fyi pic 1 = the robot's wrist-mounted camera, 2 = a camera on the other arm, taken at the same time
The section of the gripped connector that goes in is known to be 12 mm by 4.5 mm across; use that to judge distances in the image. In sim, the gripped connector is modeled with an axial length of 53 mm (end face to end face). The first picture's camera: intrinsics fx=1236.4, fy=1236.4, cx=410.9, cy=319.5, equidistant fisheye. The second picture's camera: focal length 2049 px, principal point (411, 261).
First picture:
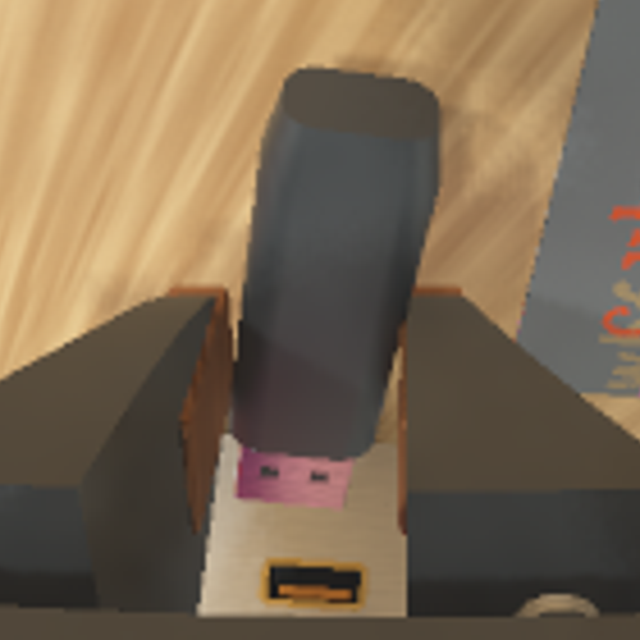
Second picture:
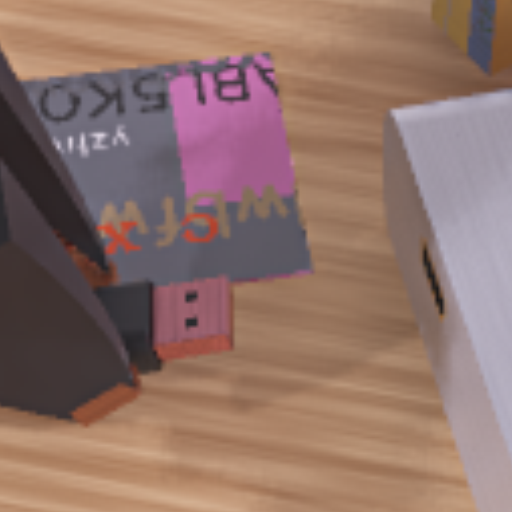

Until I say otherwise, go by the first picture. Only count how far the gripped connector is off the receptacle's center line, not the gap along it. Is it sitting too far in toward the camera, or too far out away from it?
Too far in toward the camera
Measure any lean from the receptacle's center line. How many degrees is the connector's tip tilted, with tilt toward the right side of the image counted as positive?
-13°
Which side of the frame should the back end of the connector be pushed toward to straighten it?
Left
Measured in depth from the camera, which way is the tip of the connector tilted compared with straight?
Toward the camera
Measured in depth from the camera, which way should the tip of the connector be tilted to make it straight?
Away from the camera
